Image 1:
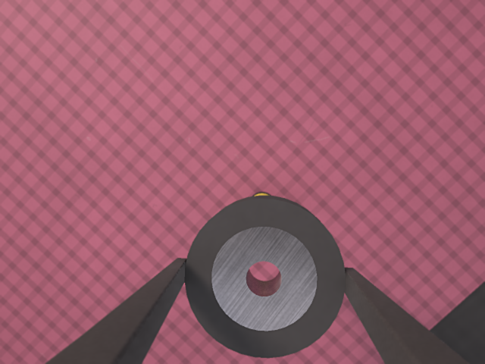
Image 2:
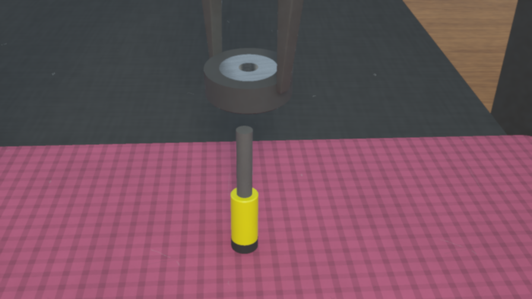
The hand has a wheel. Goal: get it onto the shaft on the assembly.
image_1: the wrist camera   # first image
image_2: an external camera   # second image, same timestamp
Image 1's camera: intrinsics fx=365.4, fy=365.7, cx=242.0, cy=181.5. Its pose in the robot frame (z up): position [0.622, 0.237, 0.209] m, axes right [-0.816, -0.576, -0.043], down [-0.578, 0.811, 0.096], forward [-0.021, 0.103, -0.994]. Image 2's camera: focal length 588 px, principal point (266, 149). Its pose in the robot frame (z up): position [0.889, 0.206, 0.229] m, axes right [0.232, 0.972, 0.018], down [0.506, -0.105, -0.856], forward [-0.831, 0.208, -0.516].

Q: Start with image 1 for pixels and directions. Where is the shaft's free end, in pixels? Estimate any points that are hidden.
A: (264, 239)
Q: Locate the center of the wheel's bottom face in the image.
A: (264, 265)
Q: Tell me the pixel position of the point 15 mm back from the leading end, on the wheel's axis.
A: (263, 278)
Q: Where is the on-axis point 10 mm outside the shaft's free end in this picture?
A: (264, 245)
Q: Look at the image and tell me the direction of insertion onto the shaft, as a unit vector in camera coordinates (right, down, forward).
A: [0.04, -0.10, 0.99]
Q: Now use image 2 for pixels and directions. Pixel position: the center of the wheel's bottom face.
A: (248, 92)
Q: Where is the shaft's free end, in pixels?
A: (244, 129)
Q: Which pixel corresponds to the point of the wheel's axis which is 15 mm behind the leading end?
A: (248, 68)
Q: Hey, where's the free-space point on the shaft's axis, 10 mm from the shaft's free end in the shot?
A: (244, 114)
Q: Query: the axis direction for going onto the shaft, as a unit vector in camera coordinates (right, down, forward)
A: [-0.02, 0.86, 0.52]
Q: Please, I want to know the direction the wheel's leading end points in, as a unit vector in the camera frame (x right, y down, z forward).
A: [0.00, 0.82, 0.57]
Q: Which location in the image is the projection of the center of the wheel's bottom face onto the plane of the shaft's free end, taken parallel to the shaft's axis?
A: (248, 128)
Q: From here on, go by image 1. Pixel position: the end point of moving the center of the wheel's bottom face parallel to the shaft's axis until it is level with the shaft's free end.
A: (263, 247)
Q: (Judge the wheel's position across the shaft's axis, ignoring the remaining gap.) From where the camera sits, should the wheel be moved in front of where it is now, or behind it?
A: in front
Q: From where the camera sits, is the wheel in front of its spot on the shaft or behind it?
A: behind
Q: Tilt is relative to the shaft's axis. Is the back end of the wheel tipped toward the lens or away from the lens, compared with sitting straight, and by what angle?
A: Toward the lens, 4°
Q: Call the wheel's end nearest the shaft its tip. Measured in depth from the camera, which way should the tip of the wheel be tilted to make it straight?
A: Toward the camera
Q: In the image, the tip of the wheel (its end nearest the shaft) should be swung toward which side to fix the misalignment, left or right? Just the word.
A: left
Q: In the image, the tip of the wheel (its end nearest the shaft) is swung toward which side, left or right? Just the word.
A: right
